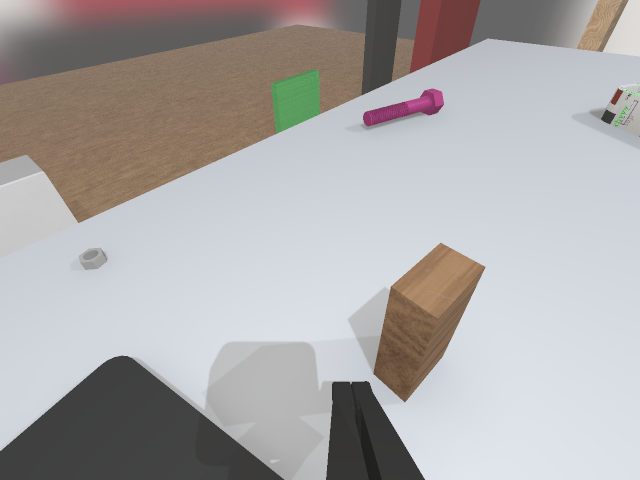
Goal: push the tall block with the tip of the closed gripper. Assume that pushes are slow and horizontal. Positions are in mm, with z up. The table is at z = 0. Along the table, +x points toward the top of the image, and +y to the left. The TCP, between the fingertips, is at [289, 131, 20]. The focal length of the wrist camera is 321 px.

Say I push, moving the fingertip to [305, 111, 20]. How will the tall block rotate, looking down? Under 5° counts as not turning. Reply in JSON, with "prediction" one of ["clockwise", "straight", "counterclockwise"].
{"prediction": "straight"}

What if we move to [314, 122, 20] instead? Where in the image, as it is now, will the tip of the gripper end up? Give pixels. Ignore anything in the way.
[367, 340]

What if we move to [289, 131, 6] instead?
[349, 412]

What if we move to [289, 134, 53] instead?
[346, 356]

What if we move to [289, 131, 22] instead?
[351, 397]

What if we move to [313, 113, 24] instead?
[388, 336]

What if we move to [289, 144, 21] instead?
[315, 398]

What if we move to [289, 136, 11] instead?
[337, 408]
